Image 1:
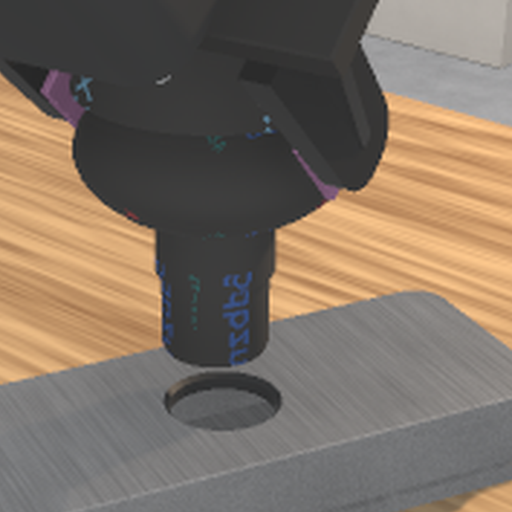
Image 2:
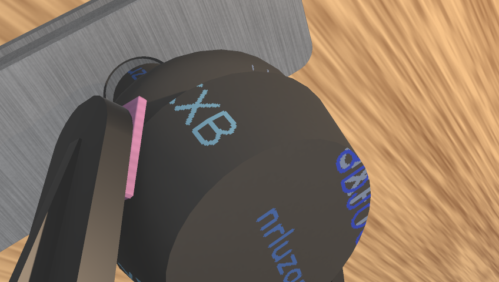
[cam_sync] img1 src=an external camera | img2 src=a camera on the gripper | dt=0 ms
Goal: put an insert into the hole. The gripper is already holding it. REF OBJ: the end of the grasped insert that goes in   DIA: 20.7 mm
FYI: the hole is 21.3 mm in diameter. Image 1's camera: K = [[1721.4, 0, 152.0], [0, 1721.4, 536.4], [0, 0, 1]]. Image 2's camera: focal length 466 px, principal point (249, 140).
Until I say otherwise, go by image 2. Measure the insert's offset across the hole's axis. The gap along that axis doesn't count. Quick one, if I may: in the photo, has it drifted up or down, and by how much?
Up, 3.4 mm

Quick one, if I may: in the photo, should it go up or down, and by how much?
Down, 3.4 mm

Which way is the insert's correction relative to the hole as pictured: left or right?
Right

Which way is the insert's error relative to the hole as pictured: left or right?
Left
